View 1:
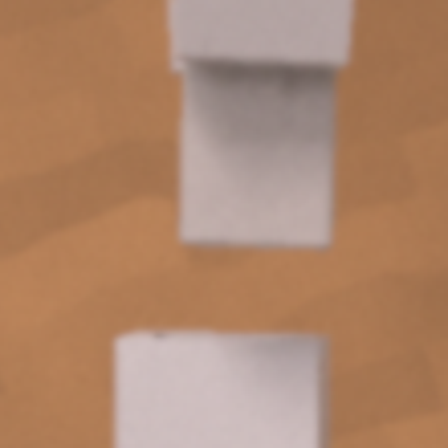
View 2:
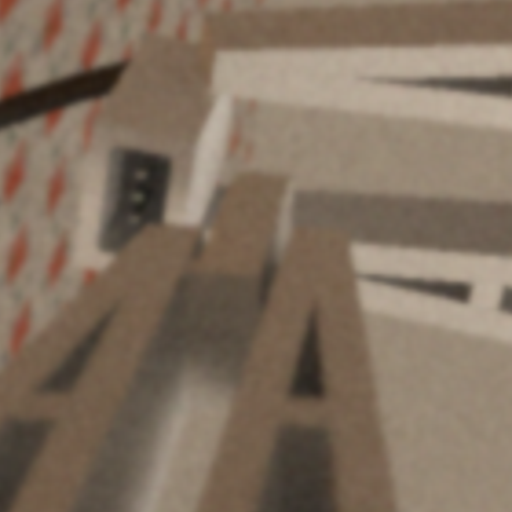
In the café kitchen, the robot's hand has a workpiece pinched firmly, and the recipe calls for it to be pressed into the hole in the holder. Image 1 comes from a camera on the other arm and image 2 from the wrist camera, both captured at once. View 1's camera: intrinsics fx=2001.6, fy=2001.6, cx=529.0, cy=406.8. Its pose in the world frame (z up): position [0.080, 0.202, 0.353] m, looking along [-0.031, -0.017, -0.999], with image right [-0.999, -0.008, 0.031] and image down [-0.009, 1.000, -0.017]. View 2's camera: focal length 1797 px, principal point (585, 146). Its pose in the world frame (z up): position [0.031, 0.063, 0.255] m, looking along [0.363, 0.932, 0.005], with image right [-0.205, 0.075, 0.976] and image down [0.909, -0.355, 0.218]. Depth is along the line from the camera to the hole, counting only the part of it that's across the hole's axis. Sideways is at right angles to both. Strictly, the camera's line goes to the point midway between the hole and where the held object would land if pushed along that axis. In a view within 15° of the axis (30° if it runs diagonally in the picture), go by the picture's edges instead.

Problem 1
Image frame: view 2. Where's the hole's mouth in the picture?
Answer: (133, 204)
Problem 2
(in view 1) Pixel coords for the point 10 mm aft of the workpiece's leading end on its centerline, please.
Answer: (260, 79)
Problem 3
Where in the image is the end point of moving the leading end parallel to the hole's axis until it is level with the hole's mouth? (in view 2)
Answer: (272, 194)
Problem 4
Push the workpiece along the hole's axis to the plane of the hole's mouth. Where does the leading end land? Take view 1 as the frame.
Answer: (255, 346)
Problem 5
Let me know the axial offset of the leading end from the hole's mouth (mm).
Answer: 6.0 mm
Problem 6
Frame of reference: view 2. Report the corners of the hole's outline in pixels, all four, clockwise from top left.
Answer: (110, 144), (173, 157), (157, 263), (94, 251)
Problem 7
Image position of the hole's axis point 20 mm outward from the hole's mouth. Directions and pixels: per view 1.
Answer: (229, 29)
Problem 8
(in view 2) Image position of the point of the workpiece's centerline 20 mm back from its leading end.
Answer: (221, 341)
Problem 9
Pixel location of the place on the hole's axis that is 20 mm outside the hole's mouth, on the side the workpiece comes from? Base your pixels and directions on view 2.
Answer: (76, 316)
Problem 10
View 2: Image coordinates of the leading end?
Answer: (261, 224)
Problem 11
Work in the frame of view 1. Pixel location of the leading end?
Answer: (256, 247)
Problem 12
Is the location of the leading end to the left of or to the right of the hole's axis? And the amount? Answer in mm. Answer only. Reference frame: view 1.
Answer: right, 1.8 mm
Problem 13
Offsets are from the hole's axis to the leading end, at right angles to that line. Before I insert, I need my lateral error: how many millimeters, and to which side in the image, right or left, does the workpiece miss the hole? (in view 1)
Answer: 1.8 mm, right
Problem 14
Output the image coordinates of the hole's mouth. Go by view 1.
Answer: (226, 336)
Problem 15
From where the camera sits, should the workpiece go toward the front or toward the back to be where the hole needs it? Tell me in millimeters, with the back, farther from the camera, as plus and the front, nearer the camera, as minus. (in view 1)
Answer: +11.1 mm
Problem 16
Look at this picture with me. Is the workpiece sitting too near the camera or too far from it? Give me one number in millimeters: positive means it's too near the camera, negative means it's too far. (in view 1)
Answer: +11.1 mm
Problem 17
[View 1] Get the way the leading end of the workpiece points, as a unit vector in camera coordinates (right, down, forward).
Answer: [-0.04, 1.00, 0.09]
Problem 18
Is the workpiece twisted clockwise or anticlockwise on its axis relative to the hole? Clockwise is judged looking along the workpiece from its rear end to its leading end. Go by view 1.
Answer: anticlockwise
